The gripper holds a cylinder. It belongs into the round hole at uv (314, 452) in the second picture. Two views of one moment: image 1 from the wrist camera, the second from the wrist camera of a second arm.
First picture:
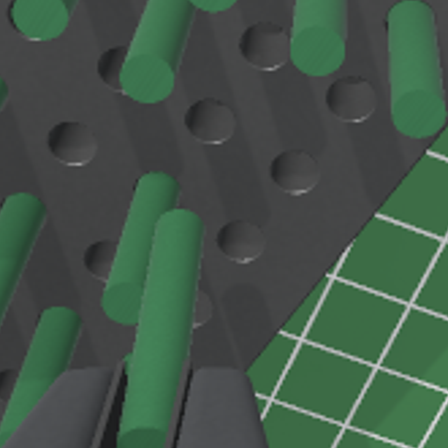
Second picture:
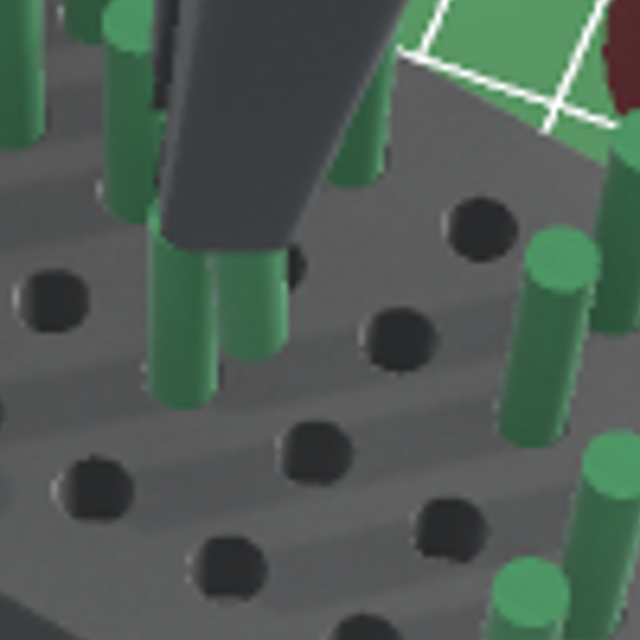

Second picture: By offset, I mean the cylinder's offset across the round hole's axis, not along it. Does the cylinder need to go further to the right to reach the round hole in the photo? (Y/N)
Y
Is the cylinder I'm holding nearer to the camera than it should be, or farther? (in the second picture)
It's farther than it should be.
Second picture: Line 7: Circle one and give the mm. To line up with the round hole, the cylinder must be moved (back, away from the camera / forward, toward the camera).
Forward, toward the camera, 1 mm
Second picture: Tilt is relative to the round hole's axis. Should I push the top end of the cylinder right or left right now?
Right
